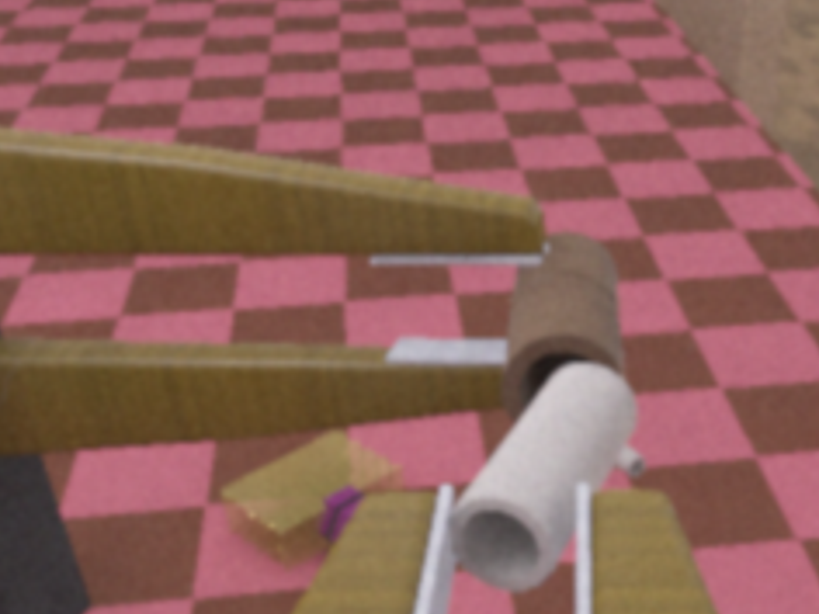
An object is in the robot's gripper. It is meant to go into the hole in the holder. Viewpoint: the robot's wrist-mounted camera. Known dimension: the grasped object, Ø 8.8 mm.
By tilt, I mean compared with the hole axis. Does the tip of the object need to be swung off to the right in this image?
No.
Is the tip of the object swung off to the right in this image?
Yes.
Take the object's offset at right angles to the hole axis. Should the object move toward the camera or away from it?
away
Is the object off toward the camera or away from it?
toward
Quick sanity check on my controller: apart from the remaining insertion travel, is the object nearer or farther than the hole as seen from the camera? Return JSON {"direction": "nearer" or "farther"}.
{"direction": "nearer"}
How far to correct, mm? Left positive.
3 mm
